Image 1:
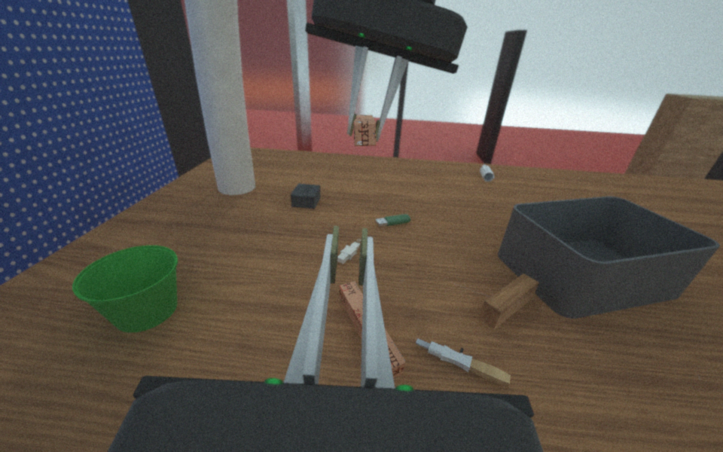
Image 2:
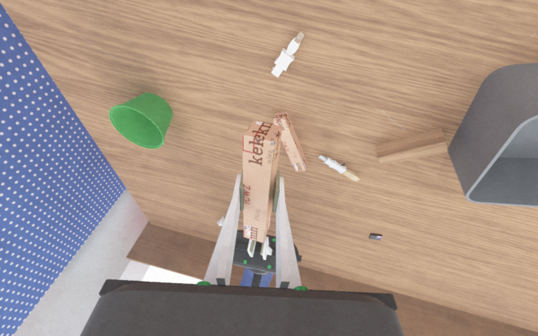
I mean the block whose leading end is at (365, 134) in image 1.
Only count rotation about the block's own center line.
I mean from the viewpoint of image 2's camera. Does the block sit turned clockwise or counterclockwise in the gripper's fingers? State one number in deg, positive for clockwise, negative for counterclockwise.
15
